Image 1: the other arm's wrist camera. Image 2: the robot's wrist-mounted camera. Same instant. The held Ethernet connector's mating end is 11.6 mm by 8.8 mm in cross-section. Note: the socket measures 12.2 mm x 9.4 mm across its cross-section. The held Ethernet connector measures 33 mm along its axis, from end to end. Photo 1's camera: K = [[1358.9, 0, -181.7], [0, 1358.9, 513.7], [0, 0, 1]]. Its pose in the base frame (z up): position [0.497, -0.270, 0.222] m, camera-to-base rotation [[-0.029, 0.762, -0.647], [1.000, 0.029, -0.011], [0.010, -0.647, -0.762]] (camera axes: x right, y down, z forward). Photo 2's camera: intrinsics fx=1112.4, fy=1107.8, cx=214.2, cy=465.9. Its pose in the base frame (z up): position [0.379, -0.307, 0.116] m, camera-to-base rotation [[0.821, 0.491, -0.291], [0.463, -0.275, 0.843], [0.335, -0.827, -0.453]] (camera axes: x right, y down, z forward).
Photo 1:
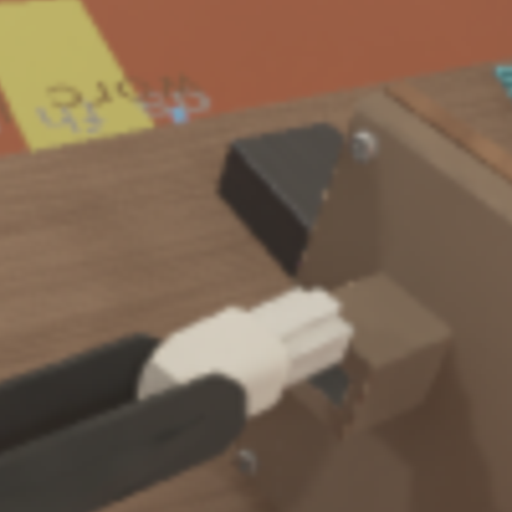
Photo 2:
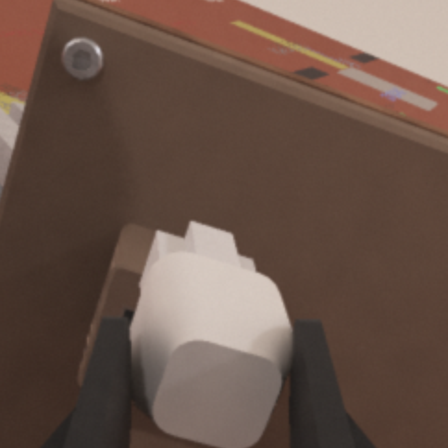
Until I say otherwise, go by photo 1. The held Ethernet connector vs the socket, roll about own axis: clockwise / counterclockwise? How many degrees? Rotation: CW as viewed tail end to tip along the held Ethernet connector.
1° counterclockwise

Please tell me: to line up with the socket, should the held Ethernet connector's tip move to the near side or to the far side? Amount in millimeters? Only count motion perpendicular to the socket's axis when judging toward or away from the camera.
10.4 mm to the far side

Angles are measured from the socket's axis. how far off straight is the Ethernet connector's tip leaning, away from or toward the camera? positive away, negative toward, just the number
+3°

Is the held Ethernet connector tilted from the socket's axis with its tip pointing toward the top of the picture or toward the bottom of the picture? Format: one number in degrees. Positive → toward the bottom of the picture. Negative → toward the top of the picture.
-3

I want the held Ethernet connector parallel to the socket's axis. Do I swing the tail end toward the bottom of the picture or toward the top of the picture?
up
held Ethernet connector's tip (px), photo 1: (321, 323)
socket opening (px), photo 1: (321, 371)
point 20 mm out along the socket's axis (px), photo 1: (227, 409)
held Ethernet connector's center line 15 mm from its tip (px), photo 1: (252, 356)
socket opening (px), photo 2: (163, 349)
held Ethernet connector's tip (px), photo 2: (196, 270)
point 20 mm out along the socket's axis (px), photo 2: (155, 419)
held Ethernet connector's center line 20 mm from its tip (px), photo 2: (207, 338)
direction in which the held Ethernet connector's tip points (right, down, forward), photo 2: [-0.07, -0.50, 0.86]
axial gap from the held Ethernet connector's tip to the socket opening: 4.8 mm
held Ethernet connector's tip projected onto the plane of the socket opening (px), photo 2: (196, 257)
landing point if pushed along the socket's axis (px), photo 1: (343, 314)
